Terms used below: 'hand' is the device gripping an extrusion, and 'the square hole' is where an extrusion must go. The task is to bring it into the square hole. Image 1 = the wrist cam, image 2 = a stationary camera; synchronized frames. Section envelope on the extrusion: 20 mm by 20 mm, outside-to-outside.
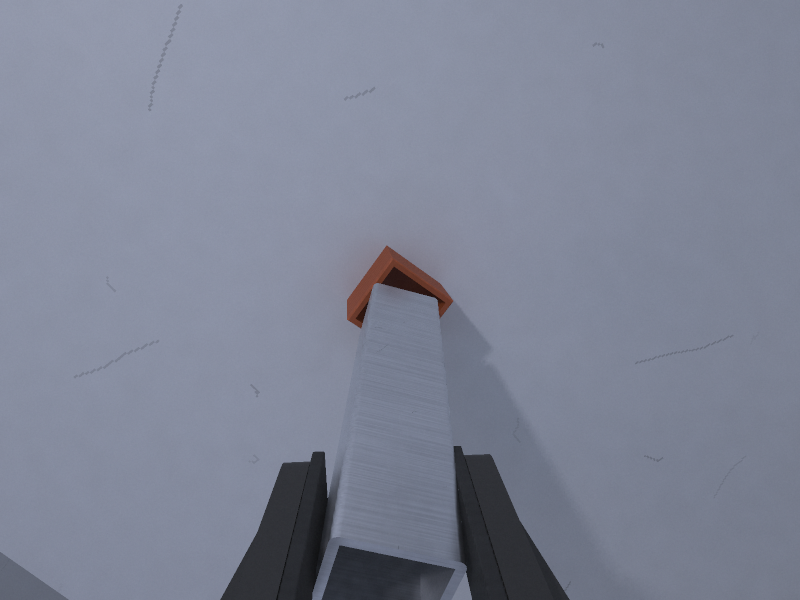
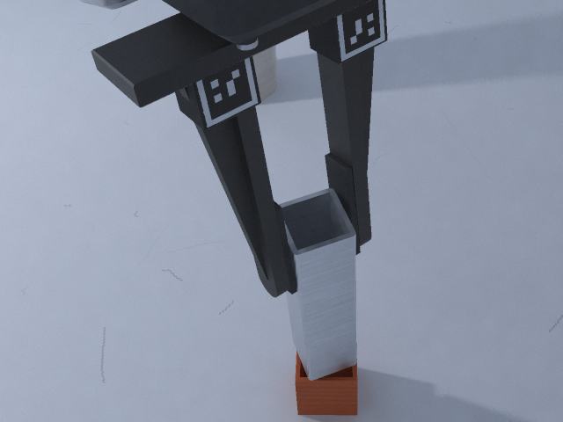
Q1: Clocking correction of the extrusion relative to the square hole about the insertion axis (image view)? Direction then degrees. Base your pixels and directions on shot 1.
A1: CW 21 deg
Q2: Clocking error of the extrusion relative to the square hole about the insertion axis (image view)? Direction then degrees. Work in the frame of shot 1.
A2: CCW 21 deg
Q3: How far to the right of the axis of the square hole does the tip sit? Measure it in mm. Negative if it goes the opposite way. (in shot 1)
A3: -2
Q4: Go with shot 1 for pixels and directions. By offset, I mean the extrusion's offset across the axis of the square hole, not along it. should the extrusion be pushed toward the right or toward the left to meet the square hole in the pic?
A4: toward the right
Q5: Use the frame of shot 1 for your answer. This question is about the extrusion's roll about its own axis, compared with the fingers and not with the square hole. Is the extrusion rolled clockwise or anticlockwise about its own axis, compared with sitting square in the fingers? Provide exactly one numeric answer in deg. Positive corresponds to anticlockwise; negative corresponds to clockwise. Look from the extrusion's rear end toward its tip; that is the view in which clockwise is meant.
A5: -16
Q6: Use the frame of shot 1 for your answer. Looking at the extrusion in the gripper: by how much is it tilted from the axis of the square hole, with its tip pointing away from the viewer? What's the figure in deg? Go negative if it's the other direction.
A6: -7
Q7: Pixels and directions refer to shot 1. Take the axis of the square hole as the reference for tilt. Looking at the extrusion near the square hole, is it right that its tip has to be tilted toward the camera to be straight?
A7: No
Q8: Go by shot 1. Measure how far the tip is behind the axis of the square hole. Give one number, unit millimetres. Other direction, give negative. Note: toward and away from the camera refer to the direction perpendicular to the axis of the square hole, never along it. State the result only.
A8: 0
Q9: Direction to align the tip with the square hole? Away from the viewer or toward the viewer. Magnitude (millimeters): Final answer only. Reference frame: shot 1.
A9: 0 mm
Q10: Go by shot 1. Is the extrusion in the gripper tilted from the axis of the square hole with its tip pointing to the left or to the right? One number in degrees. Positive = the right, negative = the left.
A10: 10
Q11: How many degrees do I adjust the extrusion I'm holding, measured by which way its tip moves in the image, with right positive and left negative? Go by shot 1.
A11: -10°
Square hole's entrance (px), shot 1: x=400, y=310
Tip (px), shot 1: x=397, y=319
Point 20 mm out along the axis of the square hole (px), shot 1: x=408, y=332
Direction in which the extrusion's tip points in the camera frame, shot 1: [0.02, -0.43, 0.90]
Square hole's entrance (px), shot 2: x=326, y=356
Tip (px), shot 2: x=324, y=350
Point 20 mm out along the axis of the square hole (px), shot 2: x=324, y=323
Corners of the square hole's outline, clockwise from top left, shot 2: x=301, y=336, x=351, y=336, x=352, y=377, x=299, y=377
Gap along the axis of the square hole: 5 mm
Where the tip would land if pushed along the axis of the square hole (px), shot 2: x=324, y=359
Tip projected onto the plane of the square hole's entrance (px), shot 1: x=396, y=313
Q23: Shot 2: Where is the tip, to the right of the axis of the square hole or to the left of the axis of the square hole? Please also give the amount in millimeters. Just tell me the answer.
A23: Left, 1 mm
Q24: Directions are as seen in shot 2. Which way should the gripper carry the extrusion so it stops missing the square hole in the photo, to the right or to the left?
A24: It should carry it to the right.
